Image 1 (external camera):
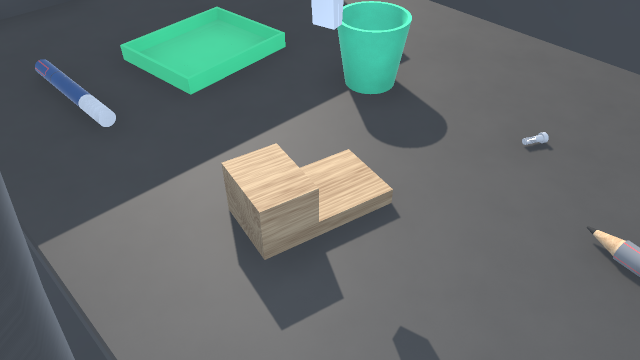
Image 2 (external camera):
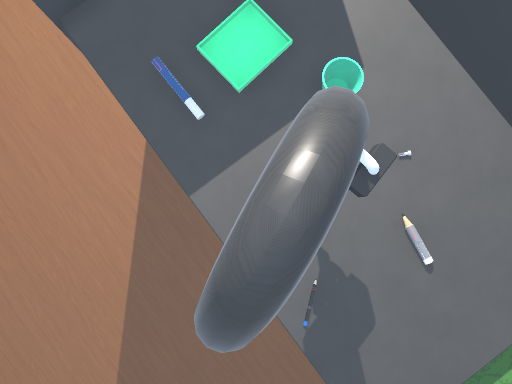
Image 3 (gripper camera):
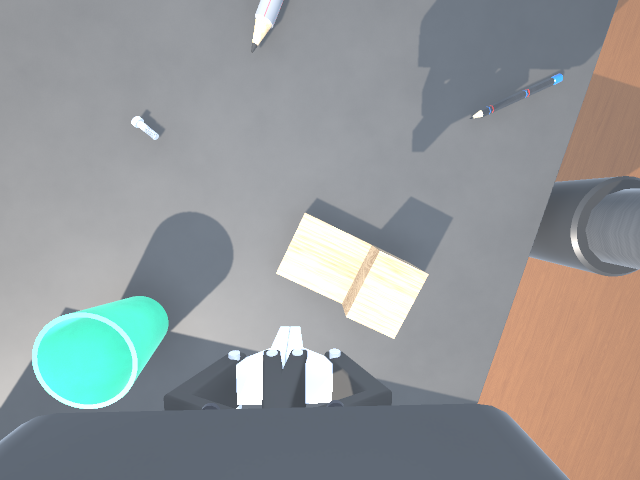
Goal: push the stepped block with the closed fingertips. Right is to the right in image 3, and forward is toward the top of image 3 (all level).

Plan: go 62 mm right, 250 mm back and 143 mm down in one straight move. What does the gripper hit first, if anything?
The marker
